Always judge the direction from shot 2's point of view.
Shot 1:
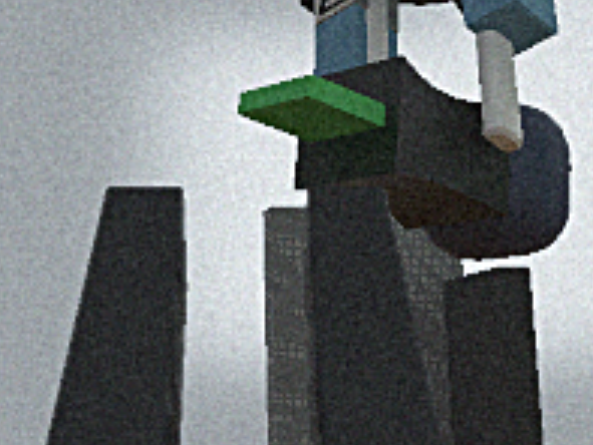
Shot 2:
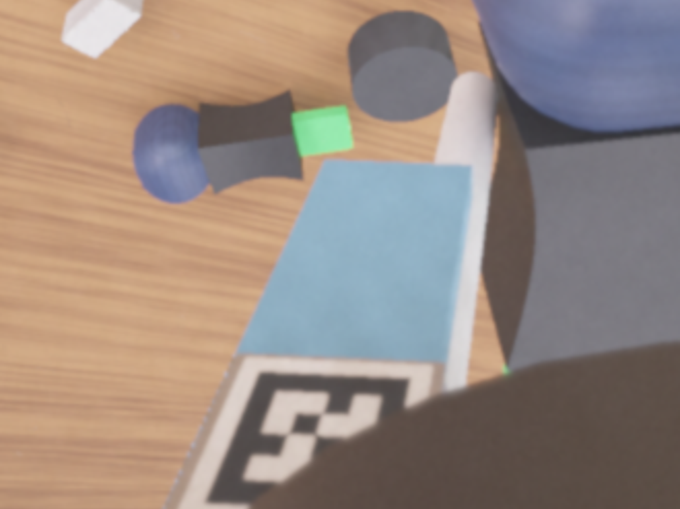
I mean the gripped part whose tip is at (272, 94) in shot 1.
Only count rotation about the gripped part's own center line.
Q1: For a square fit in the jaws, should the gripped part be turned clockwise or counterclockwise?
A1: clockwise
